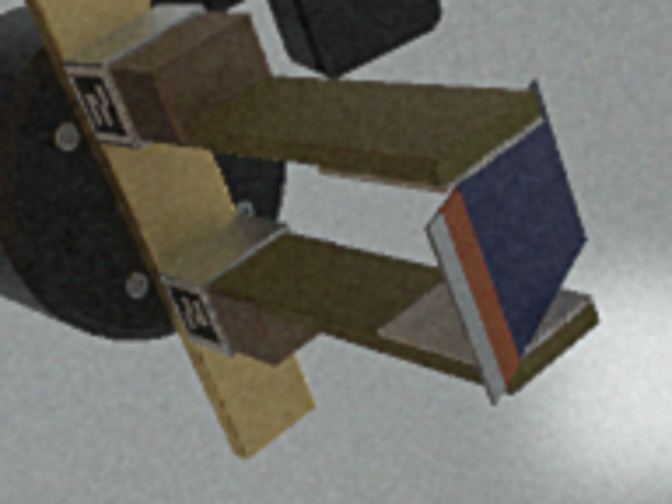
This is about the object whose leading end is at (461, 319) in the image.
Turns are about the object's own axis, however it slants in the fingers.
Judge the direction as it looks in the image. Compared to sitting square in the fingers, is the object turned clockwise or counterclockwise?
counterclockwise
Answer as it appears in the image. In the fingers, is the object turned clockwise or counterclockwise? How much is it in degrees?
counterclockwise, 2°
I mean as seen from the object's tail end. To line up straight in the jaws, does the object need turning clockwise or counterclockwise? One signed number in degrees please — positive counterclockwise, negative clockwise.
2
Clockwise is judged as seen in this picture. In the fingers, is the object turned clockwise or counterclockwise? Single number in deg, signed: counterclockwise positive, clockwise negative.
2
